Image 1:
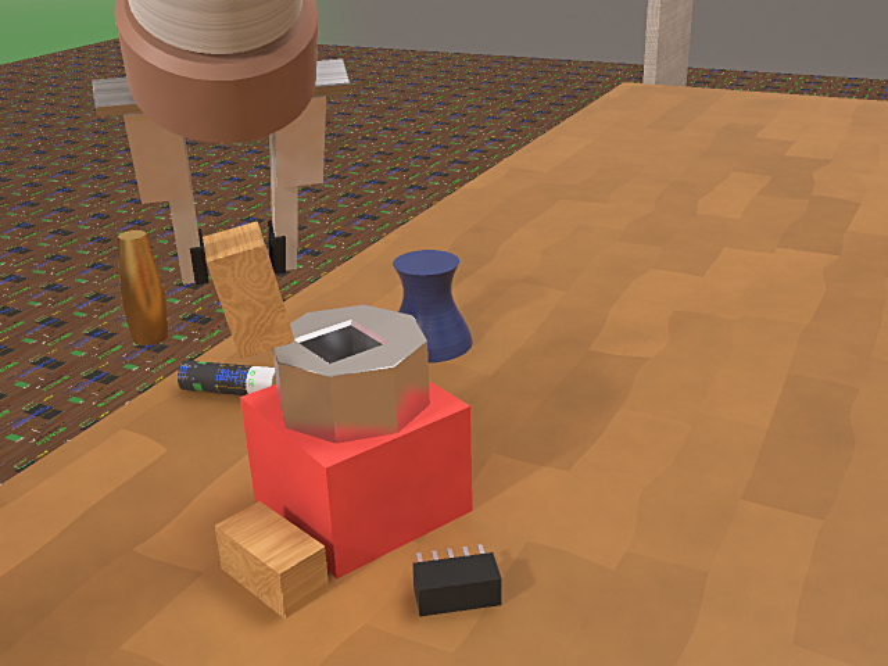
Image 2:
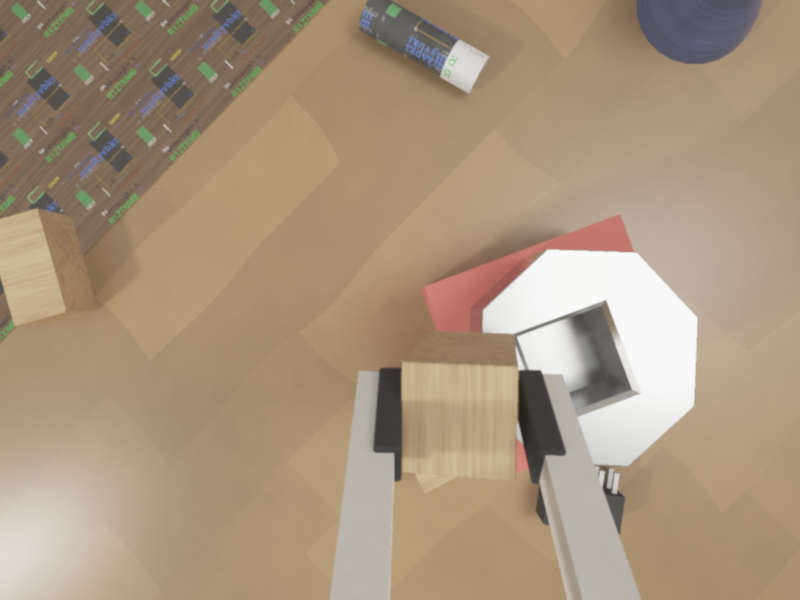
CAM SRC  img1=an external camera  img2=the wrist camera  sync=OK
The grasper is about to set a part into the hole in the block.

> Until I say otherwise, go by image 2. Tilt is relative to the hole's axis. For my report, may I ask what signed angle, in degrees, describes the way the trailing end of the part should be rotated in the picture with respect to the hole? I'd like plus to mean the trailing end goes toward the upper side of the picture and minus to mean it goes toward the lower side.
+4°

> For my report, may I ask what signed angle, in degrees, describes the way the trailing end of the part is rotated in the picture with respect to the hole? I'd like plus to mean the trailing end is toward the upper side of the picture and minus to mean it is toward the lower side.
-4°

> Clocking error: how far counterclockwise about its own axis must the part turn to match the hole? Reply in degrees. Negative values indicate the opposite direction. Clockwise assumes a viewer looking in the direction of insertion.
21

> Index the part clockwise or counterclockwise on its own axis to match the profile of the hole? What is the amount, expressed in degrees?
Counterclockwise, 21 degrees

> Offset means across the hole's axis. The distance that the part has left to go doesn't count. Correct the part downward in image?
No

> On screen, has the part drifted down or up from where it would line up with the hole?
Down

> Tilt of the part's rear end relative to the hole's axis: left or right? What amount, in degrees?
Left, 10 degrees

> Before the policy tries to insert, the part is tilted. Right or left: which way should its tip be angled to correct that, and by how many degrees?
Left, 10 degrees
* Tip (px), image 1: (264, 336)
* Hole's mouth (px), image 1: (341, 340)
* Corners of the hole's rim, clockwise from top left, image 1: (298, 339), (350, 321), (384, 342), (330, 361)
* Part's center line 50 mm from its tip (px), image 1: (235, 250)
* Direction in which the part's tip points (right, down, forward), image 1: [0.17, 0.82, 0.54]
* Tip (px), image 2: (471, 372)
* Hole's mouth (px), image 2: (576, 363)
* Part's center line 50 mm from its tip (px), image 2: (459, 414)
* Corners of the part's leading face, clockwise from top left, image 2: (430, 330), (513, 333), (511, 414), (430, 410)
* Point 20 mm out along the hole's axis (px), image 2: (595, 371)
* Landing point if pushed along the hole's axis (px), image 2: (467, 368)
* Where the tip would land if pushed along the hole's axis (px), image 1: (266, 354)

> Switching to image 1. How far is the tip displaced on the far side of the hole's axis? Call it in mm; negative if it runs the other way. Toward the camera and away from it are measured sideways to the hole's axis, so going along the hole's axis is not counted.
-7

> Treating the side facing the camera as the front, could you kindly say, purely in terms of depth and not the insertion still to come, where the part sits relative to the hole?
In front of it
